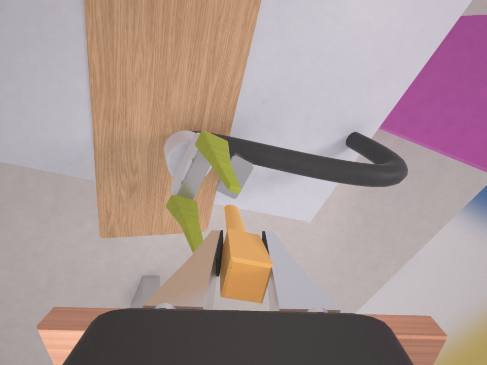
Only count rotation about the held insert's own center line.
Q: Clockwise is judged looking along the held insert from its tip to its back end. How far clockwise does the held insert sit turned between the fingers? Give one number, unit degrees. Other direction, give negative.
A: -13
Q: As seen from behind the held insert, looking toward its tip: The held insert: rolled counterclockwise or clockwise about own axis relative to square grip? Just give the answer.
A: clockwise
